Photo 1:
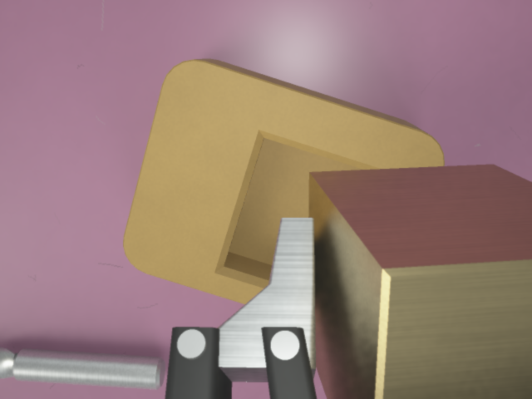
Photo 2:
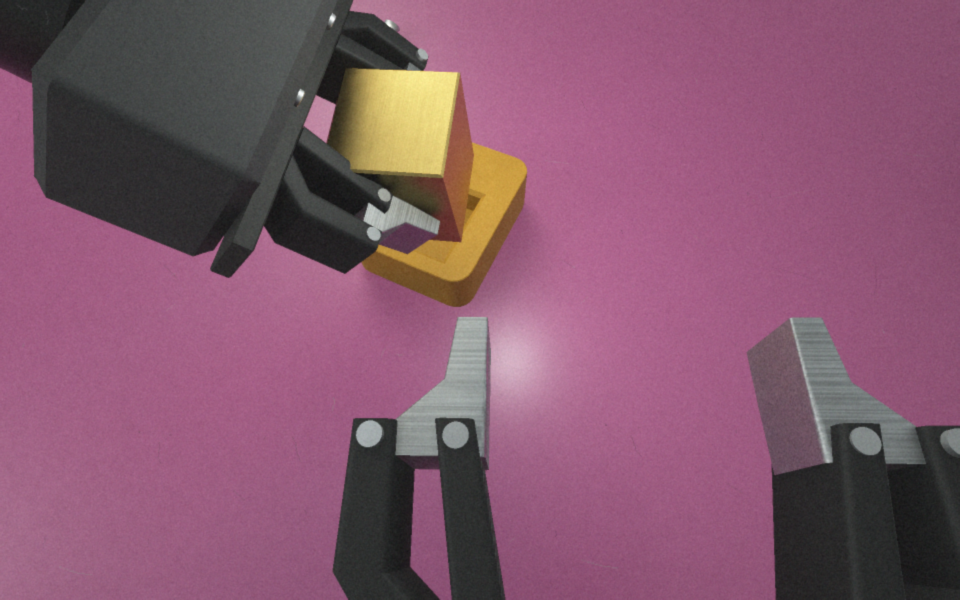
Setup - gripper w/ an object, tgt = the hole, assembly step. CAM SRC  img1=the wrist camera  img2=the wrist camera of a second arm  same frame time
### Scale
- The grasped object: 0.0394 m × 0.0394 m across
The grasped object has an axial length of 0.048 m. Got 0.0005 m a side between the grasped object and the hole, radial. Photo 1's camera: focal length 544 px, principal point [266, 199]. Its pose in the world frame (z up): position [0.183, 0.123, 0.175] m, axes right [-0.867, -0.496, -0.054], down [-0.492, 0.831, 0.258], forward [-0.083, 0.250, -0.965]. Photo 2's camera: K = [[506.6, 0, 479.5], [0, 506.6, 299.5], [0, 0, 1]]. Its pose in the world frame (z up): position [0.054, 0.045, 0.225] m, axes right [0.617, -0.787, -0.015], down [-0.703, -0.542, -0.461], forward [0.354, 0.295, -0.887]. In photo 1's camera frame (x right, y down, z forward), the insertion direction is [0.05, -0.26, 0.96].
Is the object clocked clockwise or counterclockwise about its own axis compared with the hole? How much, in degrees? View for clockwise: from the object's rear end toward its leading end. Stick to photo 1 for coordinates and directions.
Counterclockwise, 18 deg

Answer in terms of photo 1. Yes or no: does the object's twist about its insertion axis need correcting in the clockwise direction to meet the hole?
Yes

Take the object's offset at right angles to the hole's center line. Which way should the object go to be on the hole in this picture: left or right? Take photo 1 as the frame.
left

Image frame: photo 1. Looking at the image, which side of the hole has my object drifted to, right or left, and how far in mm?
Right, 18.7 mm

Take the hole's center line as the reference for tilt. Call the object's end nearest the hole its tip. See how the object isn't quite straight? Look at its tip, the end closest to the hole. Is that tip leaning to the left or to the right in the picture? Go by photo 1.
Left

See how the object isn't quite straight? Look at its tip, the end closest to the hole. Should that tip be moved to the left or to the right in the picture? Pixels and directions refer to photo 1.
Right

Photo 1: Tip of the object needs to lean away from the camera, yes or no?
Yes
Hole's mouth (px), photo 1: [310, 227]
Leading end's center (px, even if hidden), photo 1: [396, 254]
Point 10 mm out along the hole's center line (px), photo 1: [310, 238]
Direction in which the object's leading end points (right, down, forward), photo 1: [-0.12, -0.30, 0.95]
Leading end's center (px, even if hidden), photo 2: [420, 195]
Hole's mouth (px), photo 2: [425, 212]
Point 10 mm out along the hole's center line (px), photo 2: [422, 199]
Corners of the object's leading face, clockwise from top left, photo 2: [383, 153], [472, 158], [460, 241], [367, 234]
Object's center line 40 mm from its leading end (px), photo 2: [397, 134]
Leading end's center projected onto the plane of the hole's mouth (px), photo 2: [429, 243]
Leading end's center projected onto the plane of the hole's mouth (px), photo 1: [373, 209]

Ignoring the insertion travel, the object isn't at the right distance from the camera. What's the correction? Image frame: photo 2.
Move it farther from the camera.

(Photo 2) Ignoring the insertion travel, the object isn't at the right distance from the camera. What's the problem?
It's too close to the camera.
